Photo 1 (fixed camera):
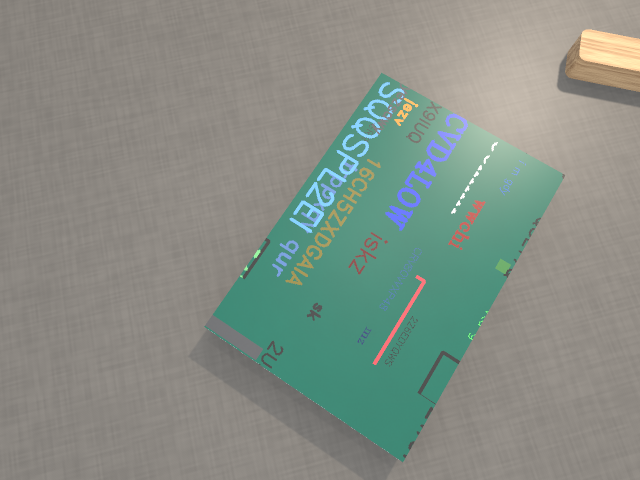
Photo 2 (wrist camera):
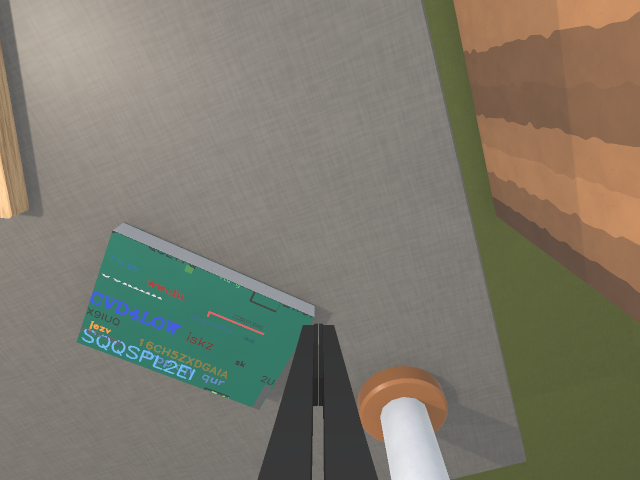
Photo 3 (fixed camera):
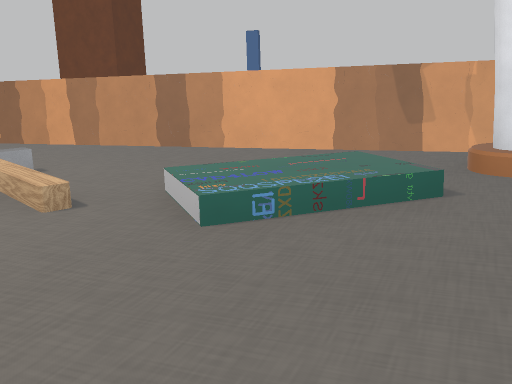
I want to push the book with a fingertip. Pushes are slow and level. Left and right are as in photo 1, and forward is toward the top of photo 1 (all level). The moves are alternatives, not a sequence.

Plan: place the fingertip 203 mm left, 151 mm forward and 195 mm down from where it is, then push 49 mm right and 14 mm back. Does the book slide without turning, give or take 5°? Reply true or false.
true

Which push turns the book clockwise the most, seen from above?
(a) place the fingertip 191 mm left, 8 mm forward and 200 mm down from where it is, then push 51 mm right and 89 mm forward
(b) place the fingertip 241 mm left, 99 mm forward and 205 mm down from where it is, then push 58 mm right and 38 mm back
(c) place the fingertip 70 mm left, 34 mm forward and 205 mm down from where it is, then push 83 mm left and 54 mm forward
(c)

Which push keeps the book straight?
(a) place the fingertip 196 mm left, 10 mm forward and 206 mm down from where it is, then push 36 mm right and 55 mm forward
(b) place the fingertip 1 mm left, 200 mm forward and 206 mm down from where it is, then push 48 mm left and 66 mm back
(a)
